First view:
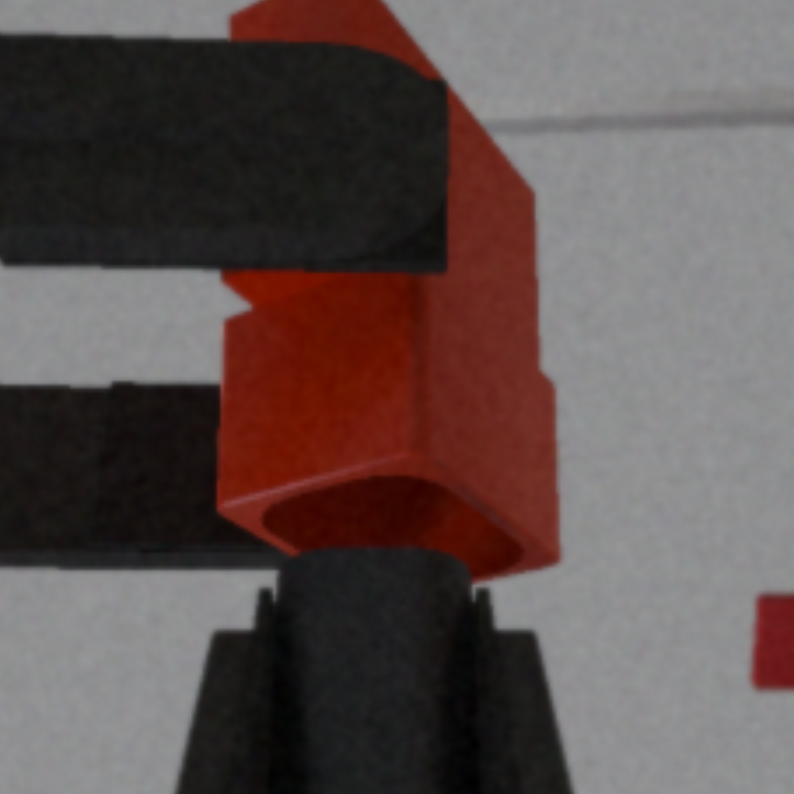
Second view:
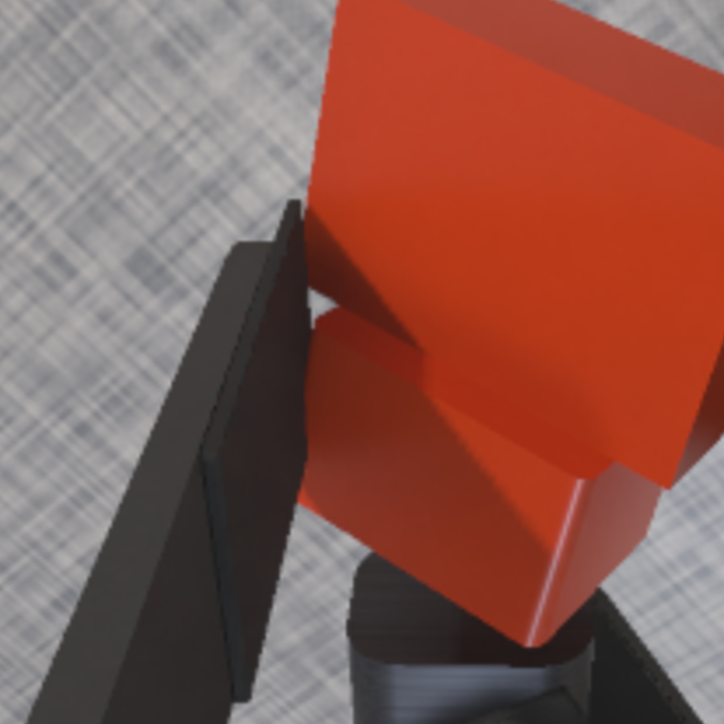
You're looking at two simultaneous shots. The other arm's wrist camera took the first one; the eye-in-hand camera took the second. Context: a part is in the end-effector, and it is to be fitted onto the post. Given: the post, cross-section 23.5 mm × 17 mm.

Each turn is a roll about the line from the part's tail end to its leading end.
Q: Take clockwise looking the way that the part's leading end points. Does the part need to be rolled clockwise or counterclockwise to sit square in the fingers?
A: counterclockwise
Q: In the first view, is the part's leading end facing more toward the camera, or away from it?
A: toward
